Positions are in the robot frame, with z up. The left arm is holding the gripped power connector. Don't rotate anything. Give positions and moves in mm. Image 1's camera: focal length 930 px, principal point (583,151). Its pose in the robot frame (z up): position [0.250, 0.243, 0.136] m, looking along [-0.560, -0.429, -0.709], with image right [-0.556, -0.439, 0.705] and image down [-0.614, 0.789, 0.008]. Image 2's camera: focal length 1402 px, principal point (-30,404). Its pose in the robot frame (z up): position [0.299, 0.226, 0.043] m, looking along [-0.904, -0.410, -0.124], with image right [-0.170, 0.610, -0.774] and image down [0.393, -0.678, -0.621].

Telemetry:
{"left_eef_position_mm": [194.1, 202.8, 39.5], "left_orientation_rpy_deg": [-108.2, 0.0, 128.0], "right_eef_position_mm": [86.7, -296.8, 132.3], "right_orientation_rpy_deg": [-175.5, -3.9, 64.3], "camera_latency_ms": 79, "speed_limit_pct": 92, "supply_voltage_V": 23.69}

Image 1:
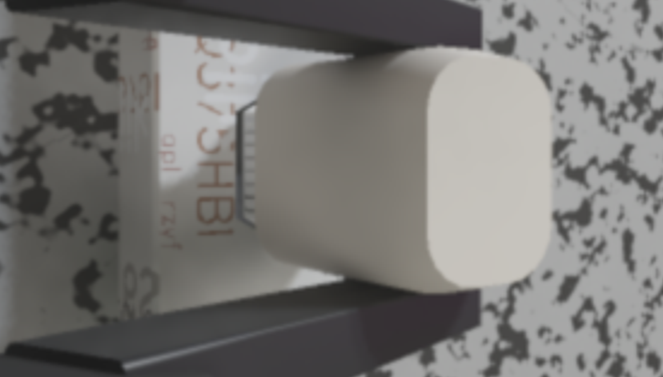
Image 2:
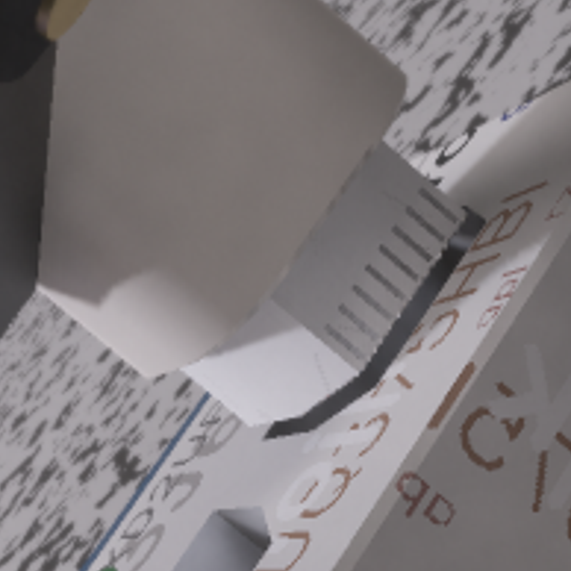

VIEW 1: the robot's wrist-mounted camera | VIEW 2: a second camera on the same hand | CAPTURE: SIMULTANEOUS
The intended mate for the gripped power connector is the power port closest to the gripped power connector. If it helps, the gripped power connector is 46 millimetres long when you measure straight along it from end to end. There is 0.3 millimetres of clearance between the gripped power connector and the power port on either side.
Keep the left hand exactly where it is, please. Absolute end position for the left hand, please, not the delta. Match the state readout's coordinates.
[194.1, 202.8, 39.5]
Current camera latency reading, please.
79 ms
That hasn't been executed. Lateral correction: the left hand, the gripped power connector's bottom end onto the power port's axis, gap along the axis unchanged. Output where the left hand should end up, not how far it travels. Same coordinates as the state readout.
[194.2, 203.0, 39.5]
